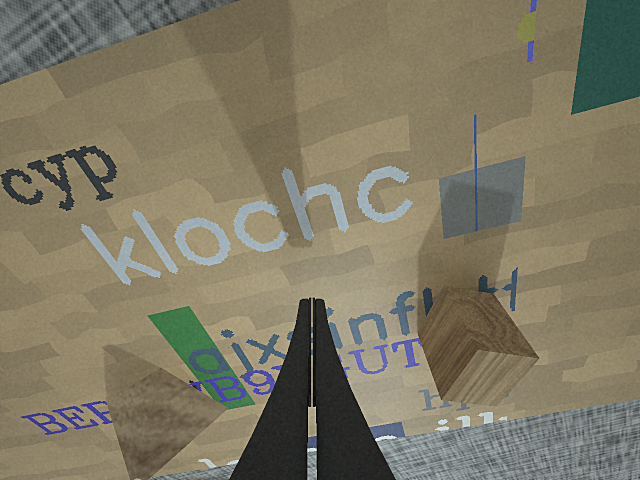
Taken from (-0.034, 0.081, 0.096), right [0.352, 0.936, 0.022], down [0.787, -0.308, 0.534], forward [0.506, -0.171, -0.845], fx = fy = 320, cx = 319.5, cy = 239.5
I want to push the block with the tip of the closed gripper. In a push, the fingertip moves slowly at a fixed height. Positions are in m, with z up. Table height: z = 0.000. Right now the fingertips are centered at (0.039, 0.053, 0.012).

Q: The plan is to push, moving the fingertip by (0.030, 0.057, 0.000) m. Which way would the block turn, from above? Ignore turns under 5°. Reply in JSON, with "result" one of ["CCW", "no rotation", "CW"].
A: {"result": "CW"}
